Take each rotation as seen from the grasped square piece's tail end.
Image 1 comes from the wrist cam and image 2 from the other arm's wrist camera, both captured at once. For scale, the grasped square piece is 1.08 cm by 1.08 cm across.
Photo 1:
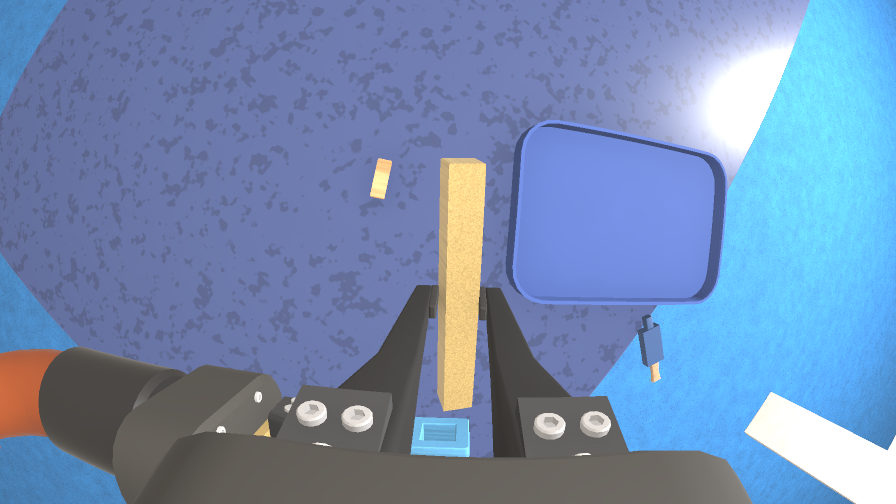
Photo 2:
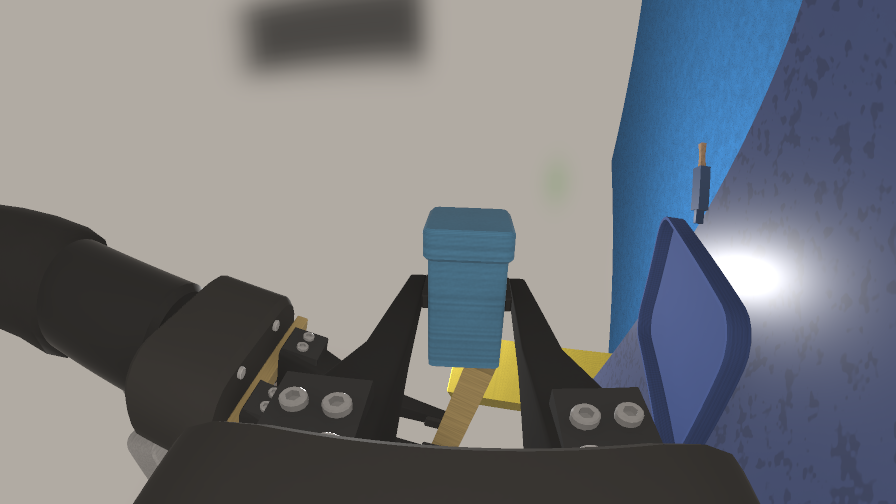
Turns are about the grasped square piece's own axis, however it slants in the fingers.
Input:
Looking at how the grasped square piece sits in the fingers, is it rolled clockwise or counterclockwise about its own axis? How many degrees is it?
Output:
16° counterclockwise
